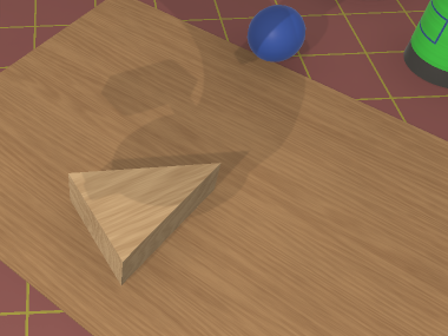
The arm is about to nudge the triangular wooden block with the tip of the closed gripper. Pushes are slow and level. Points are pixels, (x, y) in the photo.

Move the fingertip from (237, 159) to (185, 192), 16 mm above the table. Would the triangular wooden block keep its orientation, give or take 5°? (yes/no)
no
